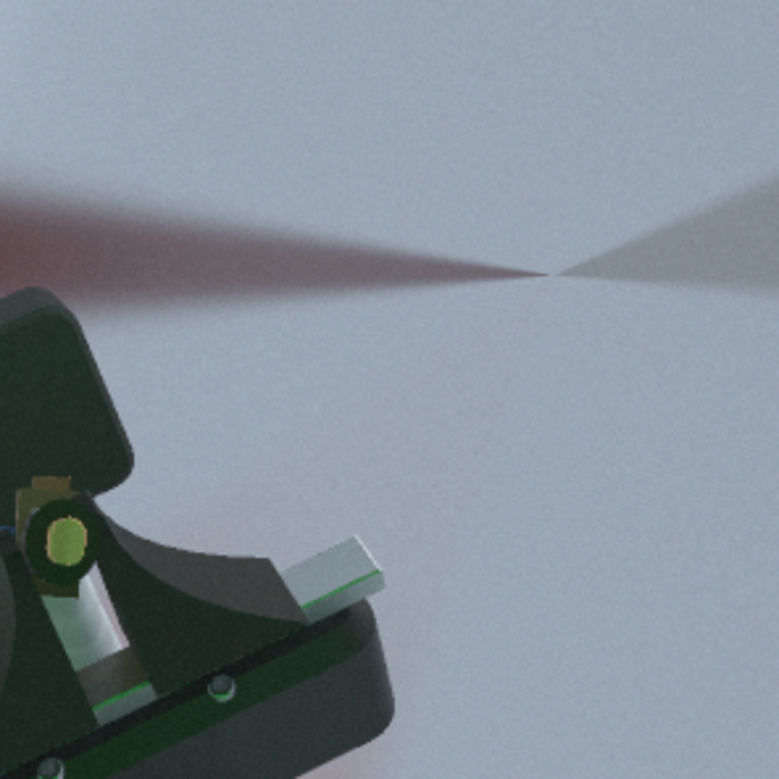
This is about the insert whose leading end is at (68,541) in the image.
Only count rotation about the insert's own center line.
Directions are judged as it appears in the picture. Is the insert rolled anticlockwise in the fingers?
no

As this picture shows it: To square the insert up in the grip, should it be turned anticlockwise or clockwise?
anticlockwise

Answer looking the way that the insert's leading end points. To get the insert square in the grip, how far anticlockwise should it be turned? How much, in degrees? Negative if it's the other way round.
-29
